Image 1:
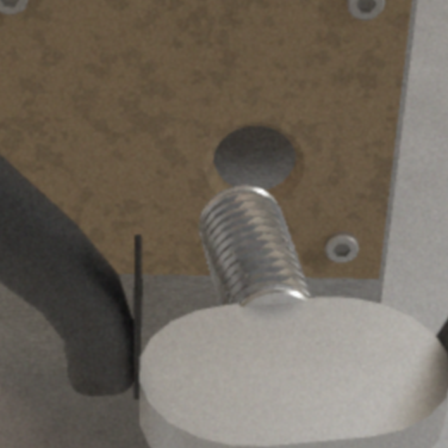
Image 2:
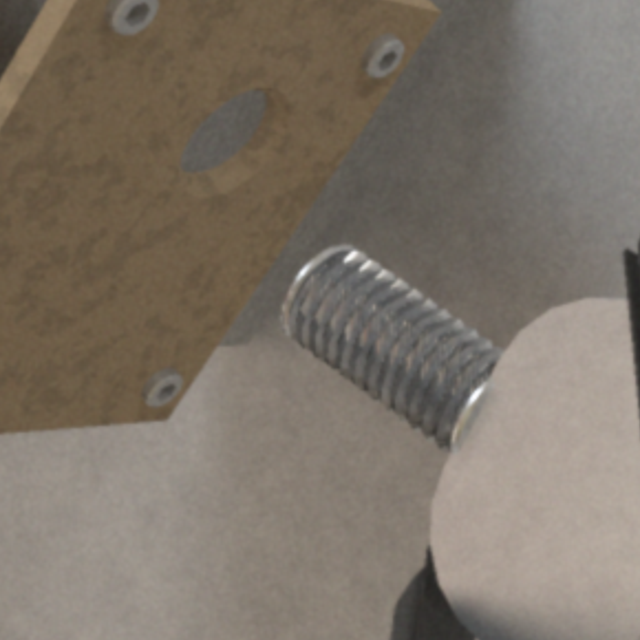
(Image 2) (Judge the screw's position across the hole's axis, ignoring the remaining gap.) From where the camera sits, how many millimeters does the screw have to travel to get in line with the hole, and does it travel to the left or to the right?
3.7 mm, to the right
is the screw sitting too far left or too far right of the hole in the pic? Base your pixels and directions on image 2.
too far left
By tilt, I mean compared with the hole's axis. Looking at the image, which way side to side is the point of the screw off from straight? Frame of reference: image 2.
Left
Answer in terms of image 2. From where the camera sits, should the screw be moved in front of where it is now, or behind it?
behind
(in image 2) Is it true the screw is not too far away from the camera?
Yes
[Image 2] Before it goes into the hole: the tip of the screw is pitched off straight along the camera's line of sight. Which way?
Away from the lens
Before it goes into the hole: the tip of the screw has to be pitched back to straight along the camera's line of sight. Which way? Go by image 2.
Toward the lens
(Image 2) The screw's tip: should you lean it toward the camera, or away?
toward
